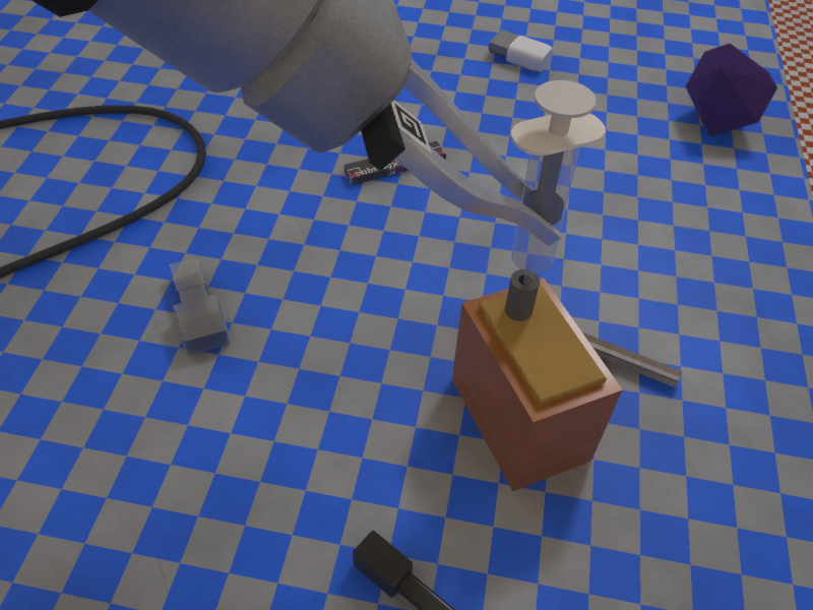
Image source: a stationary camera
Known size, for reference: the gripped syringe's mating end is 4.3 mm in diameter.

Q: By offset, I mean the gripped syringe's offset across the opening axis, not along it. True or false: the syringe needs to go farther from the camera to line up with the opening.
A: True

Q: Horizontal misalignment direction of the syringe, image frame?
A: right

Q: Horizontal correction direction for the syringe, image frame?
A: left

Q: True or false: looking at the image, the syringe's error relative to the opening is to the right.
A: True

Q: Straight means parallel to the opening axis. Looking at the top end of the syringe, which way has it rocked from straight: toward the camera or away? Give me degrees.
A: Away from the camera, 2°

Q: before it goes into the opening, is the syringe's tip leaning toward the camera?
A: yes

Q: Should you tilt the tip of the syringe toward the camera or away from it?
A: away
